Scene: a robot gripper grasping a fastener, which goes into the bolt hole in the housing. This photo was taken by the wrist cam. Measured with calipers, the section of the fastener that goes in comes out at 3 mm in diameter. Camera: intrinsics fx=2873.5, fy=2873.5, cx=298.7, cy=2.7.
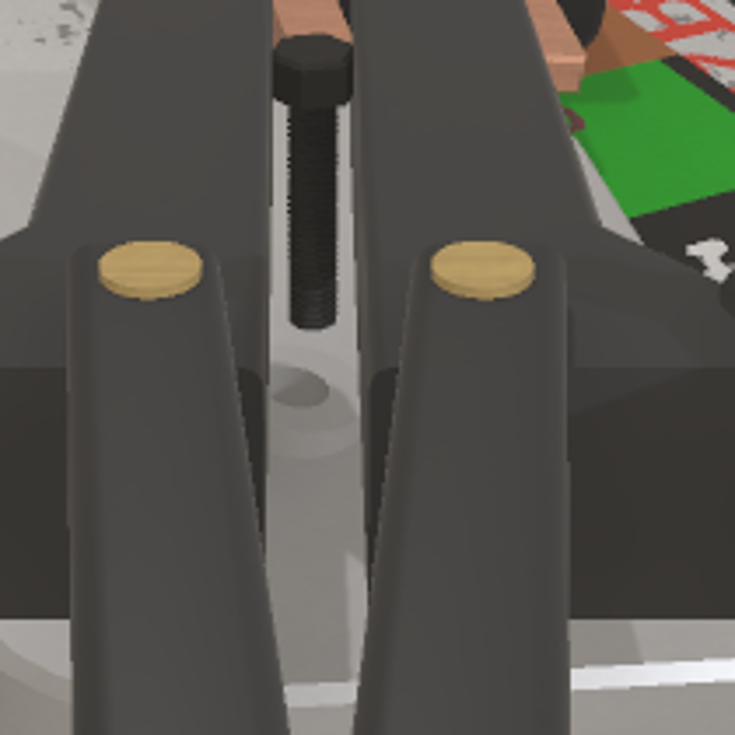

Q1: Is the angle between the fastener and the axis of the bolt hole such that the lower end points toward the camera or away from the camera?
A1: Toward

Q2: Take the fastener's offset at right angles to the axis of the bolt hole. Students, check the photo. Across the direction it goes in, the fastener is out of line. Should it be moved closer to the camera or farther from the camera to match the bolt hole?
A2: Closer

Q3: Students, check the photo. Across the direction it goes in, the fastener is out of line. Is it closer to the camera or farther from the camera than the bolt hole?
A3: Farther
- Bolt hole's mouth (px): (295, 387)
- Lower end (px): (312, 319)
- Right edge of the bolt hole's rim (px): (329, 393)
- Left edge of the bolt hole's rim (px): (261, 380)
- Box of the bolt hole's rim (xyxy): [261, 367, 329, 407]
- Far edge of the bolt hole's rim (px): (299, 367)
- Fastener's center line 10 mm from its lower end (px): (312, 168)
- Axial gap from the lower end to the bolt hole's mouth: 3.8 mm
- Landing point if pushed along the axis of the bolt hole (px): (303, 372)
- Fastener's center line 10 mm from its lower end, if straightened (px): (338, 177)
